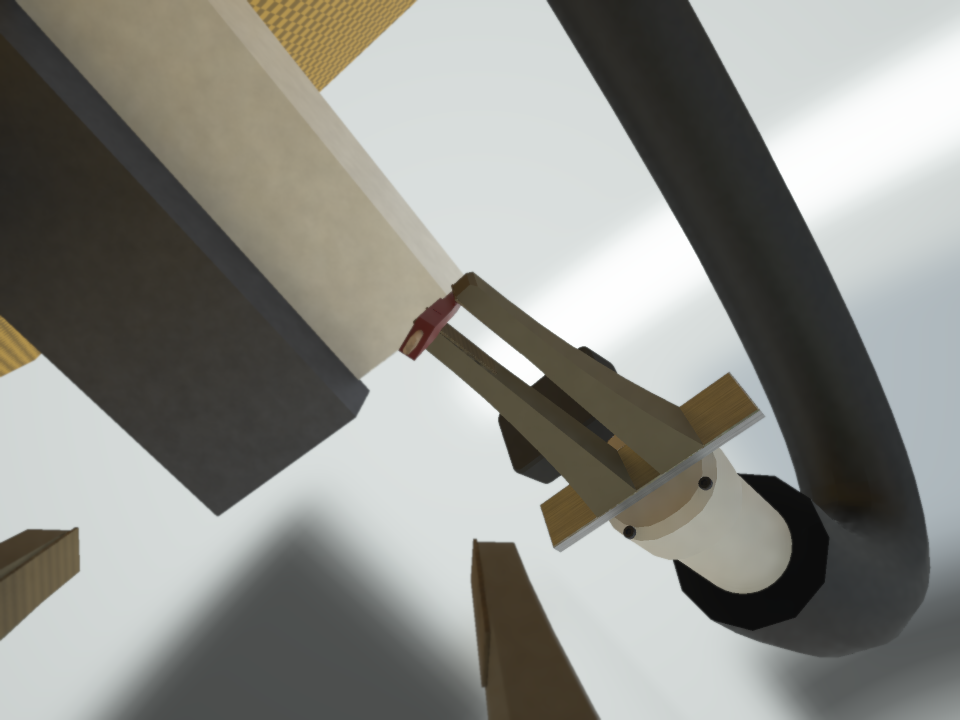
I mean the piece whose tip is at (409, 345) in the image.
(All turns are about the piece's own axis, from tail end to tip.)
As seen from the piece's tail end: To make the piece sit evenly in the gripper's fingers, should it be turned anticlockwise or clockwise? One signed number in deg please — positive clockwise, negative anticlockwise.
-16
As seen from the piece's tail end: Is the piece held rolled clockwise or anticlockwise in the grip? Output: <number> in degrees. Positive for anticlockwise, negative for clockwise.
-16
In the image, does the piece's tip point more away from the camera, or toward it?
toward
